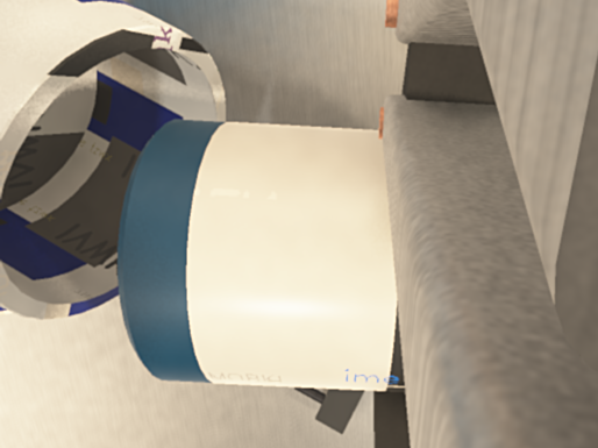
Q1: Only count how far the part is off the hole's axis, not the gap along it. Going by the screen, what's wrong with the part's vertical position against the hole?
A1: It's low
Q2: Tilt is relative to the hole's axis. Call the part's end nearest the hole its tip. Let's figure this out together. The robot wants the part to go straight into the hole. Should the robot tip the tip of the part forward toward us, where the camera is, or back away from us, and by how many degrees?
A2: Back away from us, 3 degrees.
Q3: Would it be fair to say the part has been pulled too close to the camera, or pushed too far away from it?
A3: pushed
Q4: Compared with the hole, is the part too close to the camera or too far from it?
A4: Too far
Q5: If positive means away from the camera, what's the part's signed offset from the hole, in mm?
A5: +3.0 mm
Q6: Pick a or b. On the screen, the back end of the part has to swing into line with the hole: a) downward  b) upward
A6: a
